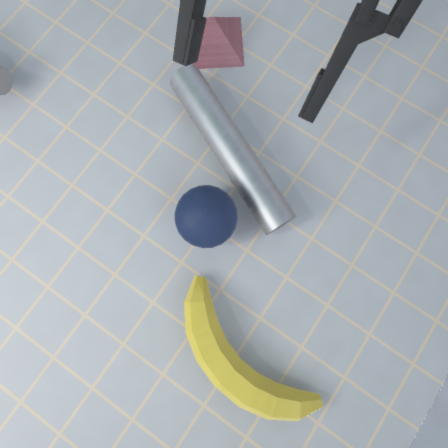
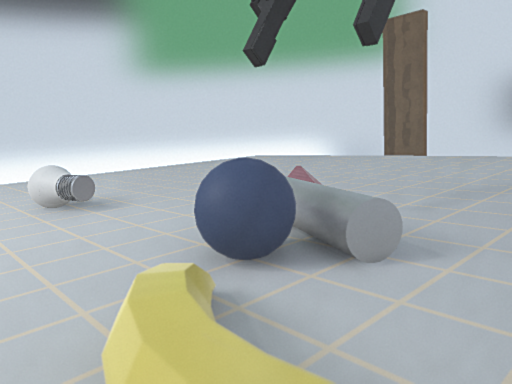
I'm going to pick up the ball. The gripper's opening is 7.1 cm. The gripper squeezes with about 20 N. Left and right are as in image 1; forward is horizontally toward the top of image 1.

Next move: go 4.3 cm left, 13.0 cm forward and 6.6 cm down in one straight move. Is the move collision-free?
Yes.
